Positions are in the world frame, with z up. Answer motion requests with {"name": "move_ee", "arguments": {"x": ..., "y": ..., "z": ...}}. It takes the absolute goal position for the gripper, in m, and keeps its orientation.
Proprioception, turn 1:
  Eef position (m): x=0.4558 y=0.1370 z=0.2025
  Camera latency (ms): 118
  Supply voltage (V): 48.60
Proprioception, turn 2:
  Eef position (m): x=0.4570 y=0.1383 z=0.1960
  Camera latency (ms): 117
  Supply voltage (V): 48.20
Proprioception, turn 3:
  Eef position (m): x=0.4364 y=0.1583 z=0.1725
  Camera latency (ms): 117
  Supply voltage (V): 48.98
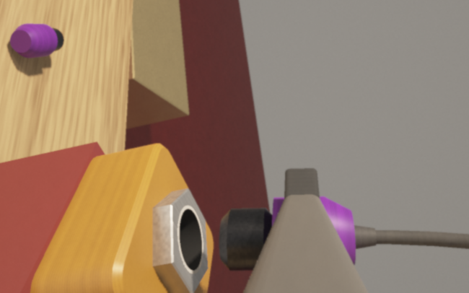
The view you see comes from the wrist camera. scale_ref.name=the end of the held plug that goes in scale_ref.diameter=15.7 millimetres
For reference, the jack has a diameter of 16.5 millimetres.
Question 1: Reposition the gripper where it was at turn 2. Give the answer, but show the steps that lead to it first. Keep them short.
Now at x=0.4364 y=0.1583 z=0.1725
Move by x=0.0206 y=-0.0200 z=0.0235
x: 0.4364 + 0.0206 = 0.4570
y: 0.1583 - 0.0200 = 0.1383
z: 0.1725 + 0.0235 = 0.1960
Answer: {"name": "move_ee", "arguments": {"x": 0.4570, "y": 0.1383, "z": 0.1960}}
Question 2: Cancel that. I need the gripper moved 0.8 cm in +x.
{"name": "move_ee", "arguments": {"x": 0.4444, "y": 0.1583, "z": 0.1725}}
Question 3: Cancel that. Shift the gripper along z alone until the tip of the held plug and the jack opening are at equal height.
{"name": "move_ee", "arguments": {"x": 0.4364, "y": 0.1583, "z": 0.1625}}
